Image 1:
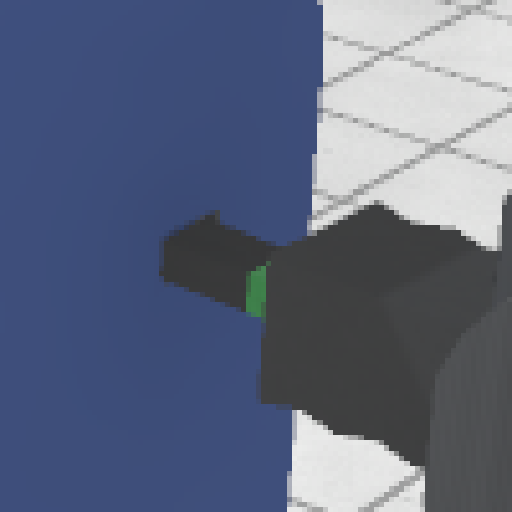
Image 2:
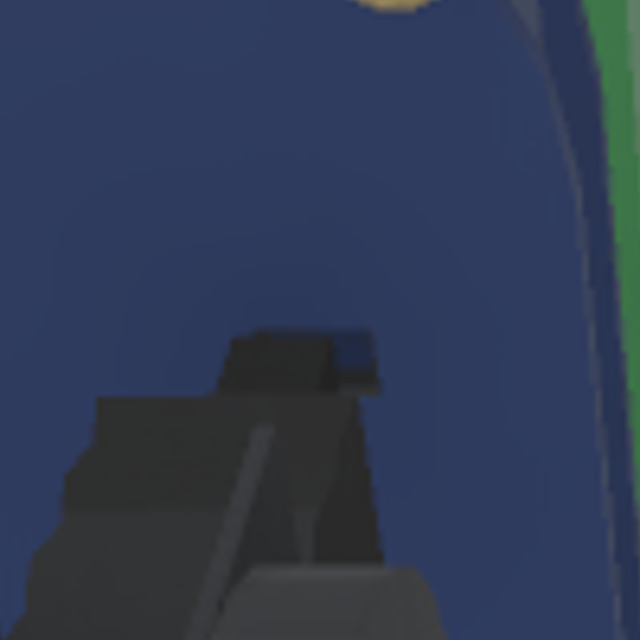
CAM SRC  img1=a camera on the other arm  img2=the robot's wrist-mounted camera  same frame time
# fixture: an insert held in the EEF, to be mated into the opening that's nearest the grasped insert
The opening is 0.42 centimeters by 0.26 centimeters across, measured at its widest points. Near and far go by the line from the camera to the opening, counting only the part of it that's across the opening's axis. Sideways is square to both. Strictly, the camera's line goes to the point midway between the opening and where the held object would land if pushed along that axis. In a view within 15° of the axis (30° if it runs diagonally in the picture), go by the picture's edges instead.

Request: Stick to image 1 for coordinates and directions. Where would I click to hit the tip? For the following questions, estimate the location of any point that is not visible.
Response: (182, 247)
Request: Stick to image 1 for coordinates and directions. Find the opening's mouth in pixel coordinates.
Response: (192, 246)
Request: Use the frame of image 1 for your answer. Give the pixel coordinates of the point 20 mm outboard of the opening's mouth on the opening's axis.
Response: (503, 367)
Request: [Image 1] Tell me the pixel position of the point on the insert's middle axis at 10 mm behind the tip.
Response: (333, 306)
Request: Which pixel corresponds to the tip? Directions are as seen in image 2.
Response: (287, 358)
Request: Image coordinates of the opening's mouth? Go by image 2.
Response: (316, 363)
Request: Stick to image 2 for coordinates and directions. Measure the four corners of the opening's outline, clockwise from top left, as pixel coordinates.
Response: (257, 334), (367, 333), (375, 391), (267, 392)
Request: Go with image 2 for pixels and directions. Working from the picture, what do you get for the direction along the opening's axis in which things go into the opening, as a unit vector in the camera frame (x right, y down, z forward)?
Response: [0.01, -0.60, 0.80]
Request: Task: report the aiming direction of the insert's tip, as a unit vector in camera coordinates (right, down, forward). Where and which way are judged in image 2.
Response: [0.01, -0.60, 0.80]
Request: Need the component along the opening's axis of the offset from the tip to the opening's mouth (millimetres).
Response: 0.2
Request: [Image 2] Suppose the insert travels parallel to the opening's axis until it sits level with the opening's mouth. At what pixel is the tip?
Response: (288, 356)
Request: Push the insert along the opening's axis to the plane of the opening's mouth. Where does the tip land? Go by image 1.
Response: (180, 247)
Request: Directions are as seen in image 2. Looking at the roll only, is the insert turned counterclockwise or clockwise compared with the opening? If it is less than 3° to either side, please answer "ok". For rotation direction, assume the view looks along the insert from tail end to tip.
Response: ok
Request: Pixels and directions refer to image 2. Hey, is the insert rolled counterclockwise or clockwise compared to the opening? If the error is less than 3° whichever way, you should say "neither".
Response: neither
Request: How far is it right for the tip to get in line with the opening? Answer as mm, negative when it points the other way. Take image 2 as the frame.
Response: 1.1
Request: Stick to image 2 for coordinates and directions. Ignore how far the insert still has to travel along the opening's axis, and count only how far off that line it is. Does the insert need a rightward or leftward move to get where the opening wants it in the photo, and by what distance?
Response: Rightward, 1.1 mm
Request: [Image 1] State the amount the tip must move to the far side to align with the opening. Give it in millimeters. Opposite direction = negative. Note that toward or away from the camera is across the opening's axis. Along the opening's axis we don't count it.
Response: 1.1
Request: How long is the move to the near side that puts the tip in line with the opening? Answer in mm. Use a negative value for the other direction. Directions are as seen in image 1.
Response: -1.1
